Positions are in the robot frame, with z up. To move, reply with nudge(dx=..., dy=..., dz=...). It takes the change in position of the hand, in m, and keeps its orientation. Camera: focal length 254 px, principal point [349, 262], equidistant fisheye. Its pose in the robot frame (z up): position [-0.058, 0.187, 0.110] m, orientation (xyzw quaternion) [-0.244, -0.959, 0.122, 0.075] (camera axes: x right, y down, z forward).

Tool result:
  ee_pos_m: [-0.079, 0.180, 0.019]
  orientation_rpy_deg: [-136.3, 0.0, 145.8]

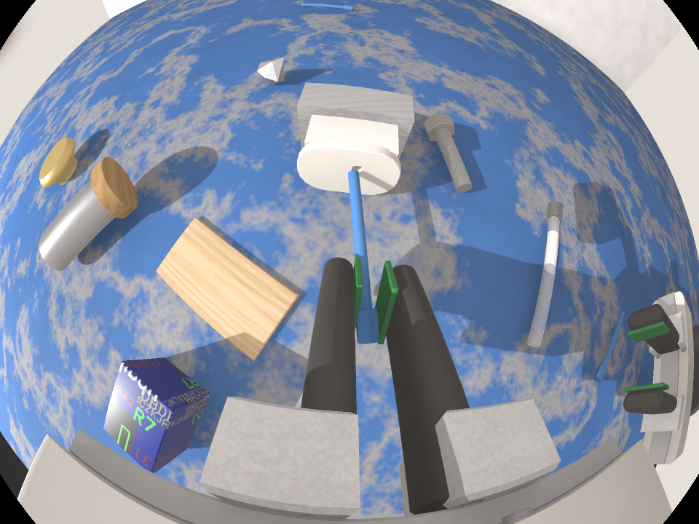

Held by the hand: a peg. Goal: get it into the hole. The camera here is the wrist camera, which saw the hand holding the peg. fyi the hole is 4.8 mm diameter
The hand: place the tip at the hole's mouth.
nudge(dx=-0.002, dy=-0.001, dz=0.000)
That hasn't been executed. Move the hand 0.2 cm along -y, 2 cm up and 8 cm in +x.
nudge(dx=0.080, dy=-0.002, dz=0.020)
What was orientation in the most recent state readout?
[-136.3, 0.0, 145.8]
